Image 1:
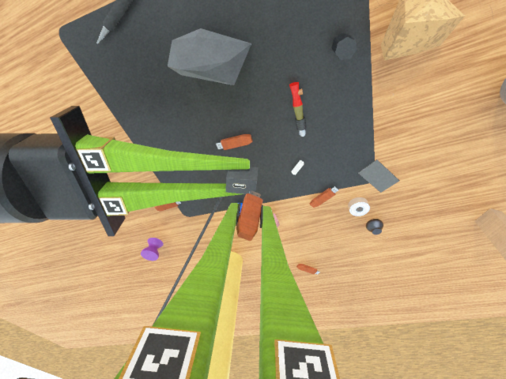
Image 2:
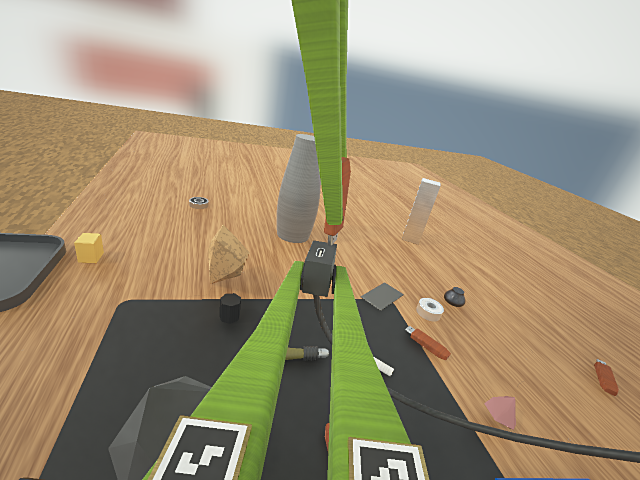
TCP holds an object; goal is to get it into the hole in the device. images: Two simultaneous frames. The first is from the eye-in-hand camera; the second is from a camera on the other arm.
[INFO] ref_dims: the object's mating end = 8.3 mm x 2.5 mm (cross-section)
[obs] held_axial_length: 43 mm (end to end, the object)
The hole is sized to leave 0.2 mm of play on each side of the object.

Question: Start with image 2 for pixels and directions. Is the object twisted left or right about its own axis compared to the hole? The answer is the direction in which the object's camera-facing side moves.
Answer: Left

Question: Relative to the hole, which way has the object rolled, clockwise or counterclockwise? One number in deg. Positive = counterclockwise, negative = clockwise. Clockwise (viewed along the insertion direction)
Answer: -17

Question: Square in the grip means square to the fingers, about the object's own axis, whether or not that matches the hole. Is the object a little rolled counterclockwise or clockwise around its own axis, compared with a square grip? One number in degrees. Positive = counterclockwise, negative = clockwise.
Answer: -17

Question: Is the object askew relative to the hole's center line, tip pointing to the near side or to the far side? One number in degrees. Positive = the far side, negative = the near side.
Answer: 4

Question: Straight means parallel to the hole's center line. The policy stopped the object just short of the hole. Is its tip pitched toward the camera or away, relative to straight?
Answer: Its tip is pitched away from the camera.

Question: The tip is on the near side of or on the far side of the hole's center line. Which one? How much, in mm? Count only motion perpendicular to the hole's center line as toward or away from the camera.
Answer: 10.7 mm to the far side

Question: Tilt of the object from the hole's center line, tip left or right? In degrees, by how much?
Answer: 0°

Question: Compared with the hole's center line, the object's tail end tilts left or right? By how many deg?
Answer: 0°
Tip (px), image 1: [254, 193]
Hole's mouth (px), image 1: [239, 185]
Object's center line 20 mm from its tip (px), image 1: [250, 211]
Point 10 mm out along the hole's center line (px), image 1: [237, 194]
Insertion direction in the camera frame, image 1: [0.06, -0.58, 0.82]
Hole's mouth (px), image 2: [320, 252]
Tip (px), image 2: [332, 242]
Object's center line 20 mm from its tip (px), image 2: [336, 206]
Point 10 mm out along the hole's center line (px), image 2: [322, 233]
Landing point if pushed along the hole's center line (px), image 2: [331, 243]
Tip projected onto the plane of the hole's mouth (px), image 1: [254, 192]

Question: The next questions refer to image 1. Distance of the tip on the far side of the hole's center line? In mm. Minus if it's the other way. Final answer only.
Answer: 3.8

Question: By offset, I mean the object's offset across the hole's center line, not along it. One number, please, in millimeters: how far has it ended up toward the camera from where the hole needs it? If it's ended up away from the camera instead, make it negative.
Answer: -3.8 mm
